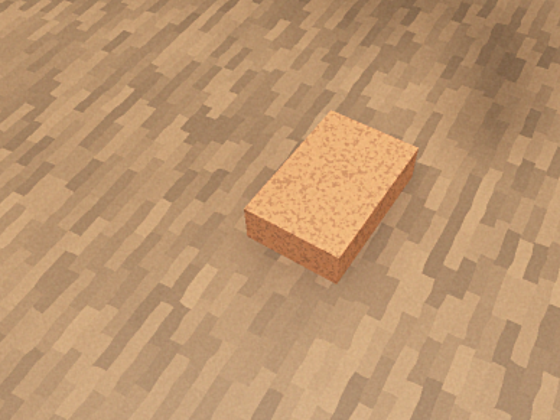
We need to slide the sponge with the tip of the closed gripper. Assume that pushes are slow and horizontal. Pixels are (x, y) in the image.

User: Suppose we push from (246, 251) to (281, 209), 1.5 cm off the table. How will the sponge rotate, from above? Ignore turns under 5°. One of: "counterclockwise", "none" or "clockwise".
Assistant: clockwise
